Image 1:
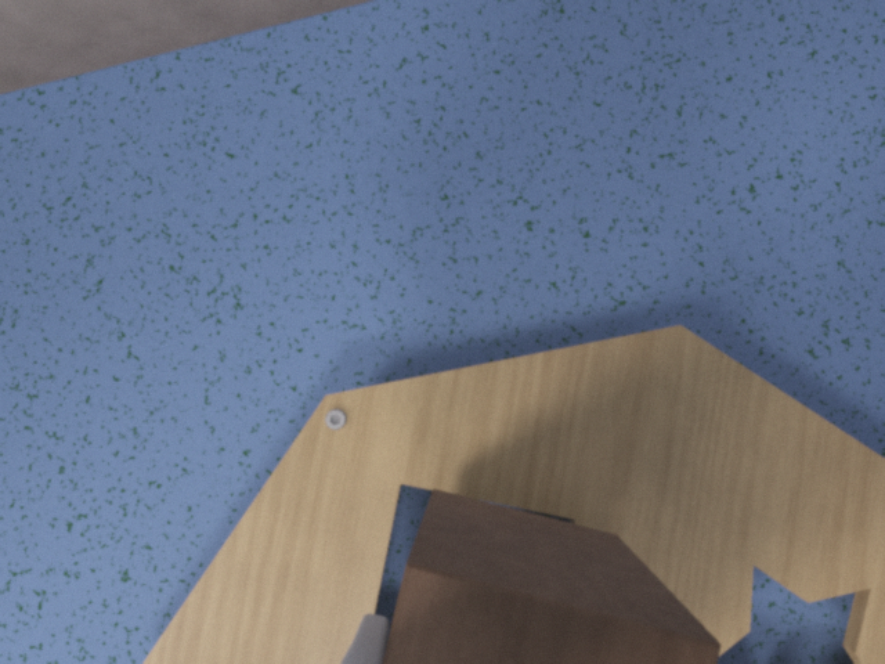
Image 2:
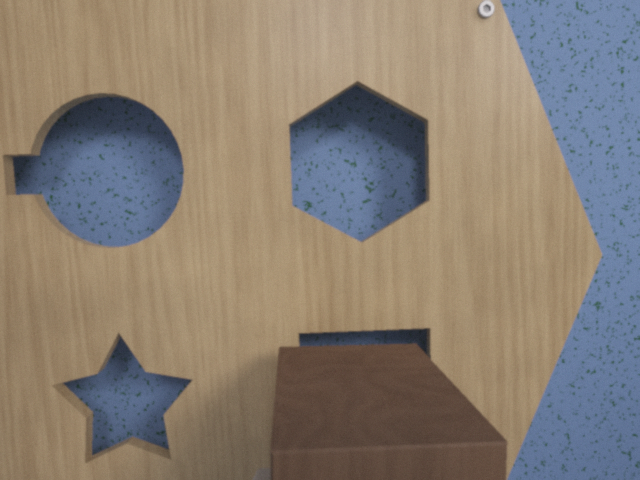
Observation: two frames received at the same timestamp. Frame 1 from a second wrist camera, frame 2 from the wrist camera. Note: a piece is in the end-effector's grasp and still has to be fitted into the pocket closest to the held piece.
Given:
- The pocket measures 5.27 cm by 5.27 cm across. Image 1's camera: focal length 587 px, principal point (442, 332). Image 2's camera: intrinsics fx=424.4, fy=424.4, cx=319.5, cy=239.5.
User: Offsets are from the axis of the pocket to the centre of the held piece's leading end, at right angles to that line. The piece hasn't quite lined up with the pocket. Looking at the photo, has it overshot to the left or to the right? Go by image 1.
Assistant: It has overshot to the right.
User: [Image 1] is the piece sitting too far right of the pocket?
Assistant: yes
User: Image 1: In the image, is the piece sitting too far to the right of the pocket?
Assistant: Yes
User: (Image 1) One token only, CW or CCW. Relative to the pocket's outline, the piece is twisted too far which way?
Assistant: CW
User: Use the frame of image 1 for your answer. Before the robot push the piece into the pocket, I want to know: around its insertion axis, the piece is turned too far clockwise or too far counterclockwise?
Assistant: Too far clockwise
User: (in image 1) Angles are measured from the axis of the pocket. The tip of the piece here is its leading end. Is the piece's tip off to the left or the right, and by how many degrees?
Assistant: The right, 2.9°
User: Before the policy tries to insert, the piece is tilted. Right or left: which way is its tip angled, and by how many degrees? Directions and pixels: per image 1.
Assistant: Right, 2.9 degrees
